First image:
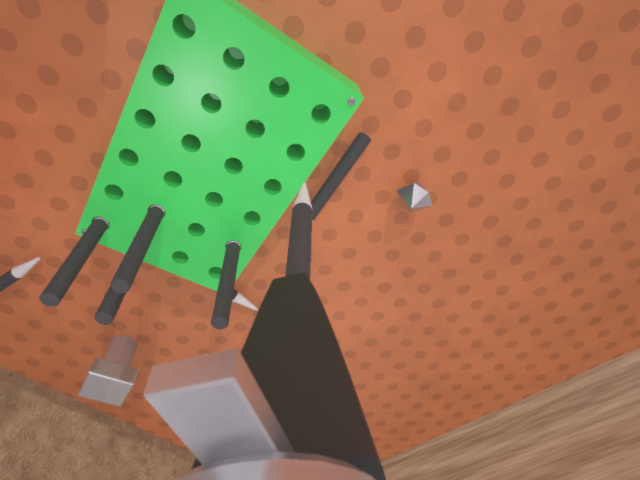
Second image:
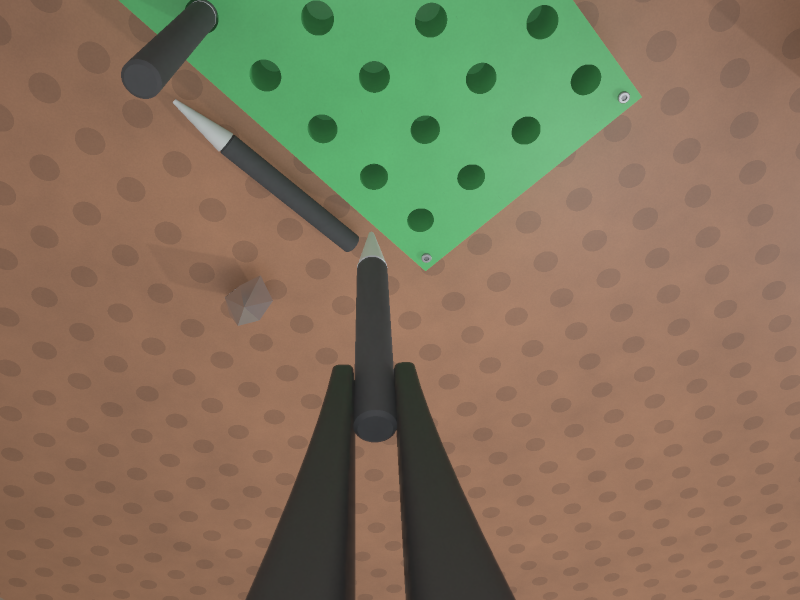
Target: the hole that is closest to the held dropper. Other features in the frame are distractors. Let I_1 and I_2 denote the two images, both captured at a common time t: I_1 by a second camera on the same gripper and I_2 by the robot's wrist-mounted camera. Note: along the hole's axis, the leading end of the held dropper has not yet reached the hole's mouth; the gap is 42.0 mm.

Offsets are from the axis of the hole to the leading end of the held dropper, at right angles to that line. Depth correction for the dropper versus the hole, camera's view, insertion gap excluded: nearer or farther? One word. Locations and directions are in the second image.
nearer
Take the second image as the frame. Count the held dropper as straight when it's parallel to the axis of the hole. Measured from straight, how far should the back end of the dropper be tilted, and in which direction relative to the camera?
4°, away from the camera
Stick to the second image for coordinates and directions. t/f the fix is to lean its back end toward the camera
false
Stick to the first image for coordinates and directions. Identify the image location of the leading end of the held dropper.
(304, 184)
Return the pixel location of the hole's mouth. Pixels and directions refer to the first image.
(295, 152)
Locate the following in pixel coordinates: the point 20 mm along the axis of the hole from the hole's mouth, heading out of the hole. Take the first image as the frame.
(296, 166)
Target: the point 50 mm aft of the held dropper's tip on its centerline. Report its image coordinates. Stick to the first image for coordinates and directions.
(300, 237)
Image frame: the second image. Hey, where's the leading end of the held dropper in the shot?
(371, 234)
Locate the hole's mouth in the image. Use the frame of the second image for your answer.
(374, 176)
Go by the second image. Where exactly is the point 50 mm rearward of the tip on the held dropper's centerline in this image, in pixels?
(372, 305)
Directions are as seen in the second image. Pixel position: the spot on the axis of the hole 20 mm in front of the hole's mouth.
(374, 198)
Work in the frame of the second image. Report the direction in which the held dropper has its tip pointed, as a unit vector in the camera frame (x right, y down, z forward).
[-0.05, -0.53, 0.85]
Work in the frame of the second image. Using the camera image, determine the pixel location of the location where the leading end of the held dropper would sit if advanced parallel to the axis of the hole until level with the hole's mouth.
(370, 185)
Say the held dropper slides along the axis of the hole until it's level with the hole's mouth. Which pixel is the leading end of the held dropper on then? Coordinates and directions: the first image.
(301, 153)
